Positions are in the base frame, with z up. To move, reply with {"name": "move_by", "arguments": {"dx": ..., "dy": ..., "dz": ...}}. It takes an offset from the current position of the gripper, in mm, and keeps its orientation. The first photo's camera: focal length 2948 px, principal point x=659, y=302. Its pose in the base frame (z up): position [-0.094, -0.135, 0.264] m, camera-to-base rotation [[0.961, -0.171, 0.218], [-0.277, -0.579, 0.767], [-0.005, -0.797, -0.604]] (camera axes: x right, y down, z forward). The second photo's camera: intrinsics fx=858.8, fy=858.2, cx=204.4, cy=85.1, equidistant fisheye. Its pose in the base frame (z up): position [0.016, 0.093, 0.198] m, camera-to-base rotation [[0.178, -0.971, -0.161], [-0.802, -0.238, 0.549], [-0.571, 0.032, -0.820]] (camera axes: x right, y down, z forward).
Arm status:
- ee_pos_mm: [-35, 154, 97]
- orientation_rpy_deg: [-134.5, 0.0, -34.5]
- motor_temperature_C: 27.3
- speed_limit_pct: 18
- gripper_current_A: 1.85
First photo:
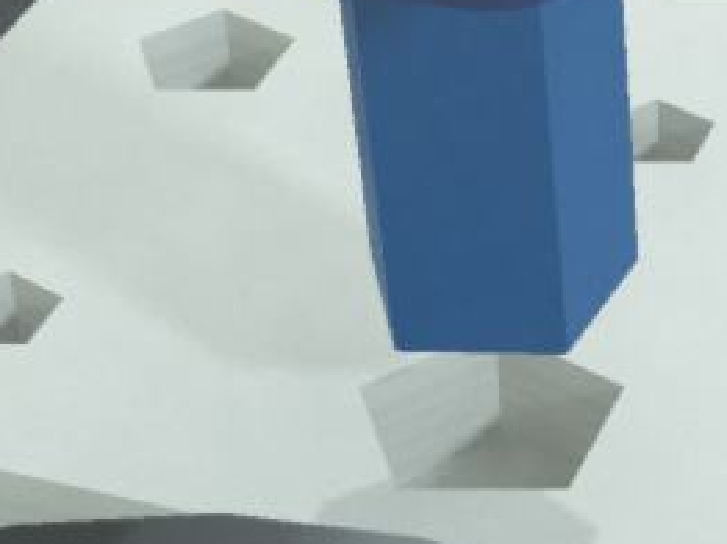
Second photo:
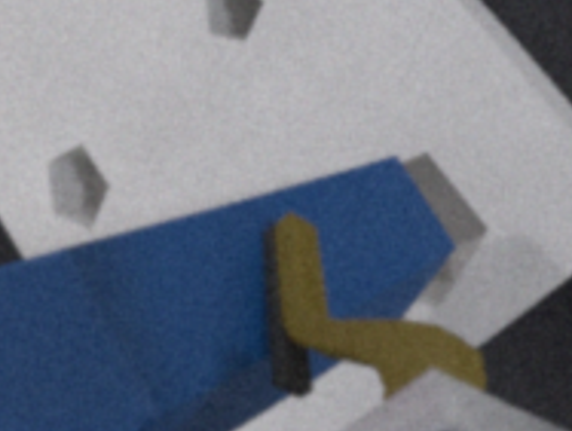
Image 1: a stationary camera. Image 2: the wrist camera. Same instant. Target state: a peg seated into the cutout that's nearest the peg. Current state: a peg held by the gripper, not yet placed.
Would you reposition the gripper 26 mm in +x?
{"name": "move_by", "arguments": {"dx": 26, "dy": 0, "dz": 0}}

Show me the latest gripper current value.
1.85 A
